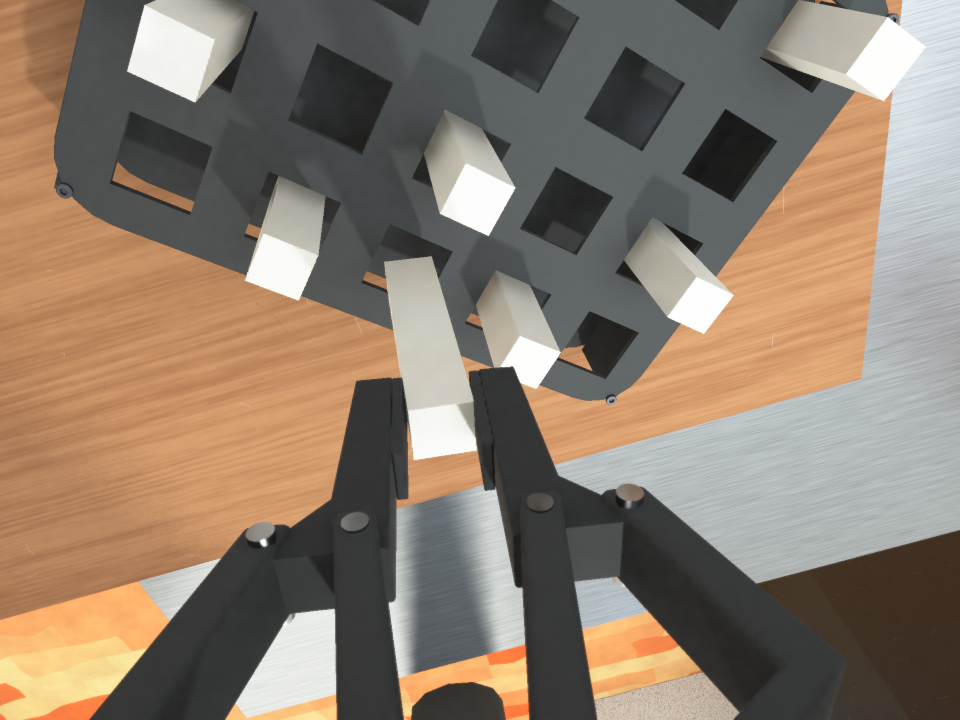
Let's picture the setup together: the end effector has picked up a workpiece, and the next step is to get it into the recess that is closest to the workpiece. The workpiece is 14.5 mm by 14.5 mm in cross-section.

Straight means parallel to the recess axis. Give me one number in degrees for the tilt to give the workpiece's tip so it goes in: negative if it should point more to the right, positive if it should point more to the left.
-2°

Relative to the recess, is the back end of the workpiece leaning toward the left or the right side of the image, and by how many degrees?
Toward the right side, 2 degrees

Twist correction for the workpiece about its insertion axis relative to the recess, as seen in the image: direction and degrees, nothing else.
clockwise 31°

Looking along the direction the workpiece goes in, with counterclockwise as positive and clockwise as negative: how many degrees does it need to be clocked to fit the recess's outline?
-31°

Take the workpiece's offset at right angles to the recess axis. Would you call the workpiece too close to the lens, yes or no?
Yes

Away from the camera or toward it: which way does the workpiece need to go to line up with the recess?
away

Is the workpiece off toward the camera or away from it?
toward
